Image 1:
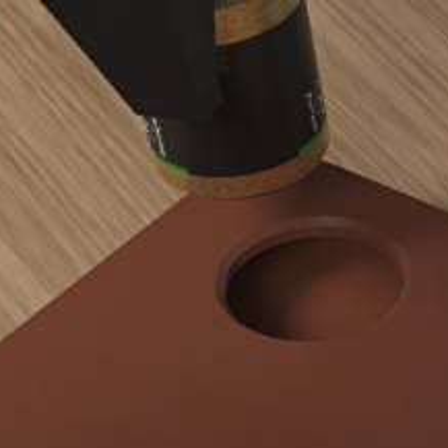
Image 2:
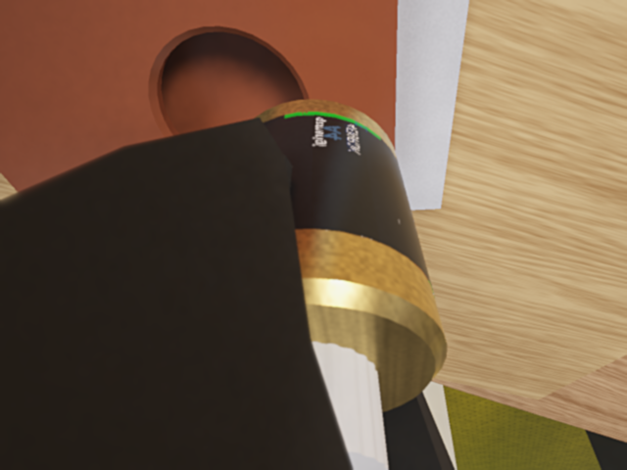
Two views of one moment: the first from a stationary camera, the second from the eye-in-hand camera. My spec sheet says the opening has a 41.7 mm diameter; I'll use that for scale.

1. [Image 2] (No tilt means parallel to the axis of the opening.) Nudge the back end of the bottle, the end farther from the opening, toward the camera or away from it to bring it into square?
Away from it
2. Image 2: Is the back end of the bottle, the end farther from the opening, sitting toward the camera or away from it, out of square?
Toward the camera
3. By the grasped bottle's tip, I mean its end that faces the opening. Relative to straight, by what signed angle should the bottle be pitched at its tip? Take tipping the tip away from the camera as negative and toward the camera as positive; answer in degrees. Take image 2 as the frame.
+2°
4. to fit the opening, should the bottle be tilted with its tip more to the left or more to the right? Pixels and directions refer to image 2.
right
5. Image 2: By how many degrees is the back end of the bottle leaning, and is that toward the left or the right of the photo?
3°, toward the right.
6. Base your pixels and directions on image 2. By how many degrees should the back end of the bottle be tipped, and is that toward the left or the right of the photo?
3°, toward the left.
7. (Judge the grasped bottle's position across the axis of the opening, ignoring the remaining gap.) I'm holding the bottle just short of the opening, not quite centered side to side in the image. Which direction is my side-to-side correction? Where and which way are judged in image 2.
Leftward.
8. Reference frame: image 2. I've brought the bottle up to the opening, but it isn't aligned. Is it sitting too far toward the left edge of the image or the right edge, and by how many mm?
The right edge, 24.4 mm
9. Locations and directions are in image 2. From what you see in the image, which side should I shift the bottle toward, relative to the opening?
The left
